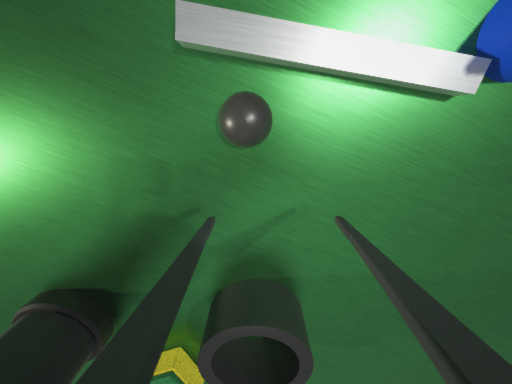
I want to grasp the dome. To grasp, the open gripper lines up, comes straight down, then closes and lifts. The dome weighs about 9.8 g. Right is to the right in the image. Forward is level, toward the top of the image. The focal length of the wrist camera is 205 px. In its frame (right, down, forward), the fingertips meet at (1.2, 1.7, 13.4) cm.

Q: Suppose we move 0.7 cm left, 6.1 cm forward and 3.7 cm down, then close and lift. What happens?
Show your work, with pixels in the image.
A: Open fingertips: (209, 118) and (318, 117)
Their height above the table: 0.3 cm
Way in: clear.
The fingers overlap it by 1.7 cm from their tips.
Width at the pads: 3.8 cm
Once gripped, the pads press on it about 15° from head-on.
Weight: about 9.8 g
Center of mass: (244, 121), 0.2 cm horizontally from the middle of where it's gripped
The pads can hold that.
Answer: It's held firmly, and lifts cleanly.

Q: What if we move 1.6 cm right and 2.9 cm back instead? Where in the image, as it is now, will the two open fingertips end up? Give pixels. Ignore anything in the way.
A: (240, 255) and (352, 255)

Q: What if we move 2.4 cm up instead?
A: (206, 239) and (350, 239)

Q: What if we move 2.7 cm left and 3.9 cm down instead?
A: (193, 196) and (286, 196)

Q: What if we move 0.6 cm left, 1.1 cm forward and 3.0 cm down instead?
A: (214, 188) and (315, 187)
